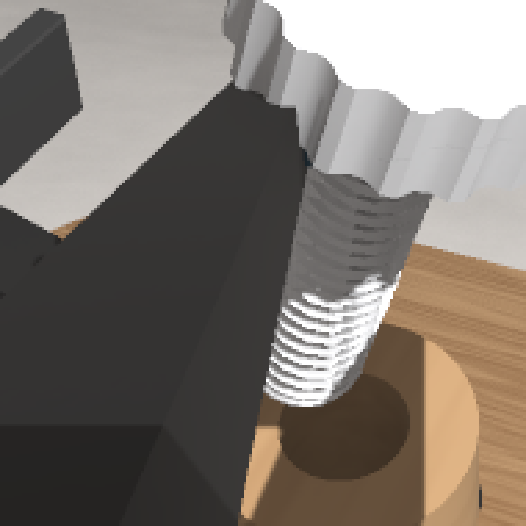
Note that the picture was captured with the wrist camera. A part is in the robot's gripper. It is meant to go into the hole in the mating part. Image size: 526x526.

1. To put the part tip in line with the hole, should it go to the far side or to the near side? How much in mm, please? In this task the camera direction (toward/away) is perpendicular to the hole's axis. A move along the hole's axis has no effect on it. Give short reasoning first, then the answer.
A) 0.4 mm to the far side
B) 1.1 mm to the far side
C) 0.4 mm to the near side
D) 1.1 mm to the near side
Tip at [302, 353], hole at [344, 424]
Gap along the axis ≈ 9.7 mm
Pushed straight in, it lands at [308, 419]
Its miss has a component of 9.0 px to the far side
Scale that way ≈ 8.23 px/mm
Offset = 9.0 / 8.23 = 1.1 mm
Answer: D
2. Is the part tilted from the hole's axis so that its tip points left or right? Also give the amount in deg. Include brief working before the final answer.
Tip at [302, 353]
30 mm back along its center line: [369, 164]
If it were straight, that would be at [281, 114]
The difference has a component of 83.1 px right
At about 11.93 px/mm, that's 83.1 / 11.93 = 7.0 mm
Its rear end leans asin(7.0 / 30) = 13° that way, so its tip points left
Answer: left, 13°
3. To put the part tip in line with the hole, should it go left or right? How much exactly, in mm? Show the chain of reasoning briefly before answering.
Tip at [302, 353], hole at [344, 424]
Gap along the axis ≈ 9.7 mm
Pushed straight in, it lands at [308, 419]
Its miss has a component of 35.7 px left
Scale that way ≈ 10.1 px/mm
Offset = 35.7 / 10.1 = 3.5 mm
Answer: right, 3.5 mm
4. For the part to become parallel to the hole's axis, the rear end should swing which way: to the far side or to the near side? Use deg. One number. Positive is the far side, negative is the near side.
11
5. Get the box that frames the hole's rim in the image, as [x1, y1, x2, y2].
[278, 371, 409, 480]
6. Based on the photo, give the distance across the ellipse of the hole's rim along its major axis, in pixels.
133 px
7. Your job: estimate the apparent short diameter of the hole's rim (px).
108 px
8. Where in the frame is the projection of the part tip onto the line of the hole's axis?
[339, 358]
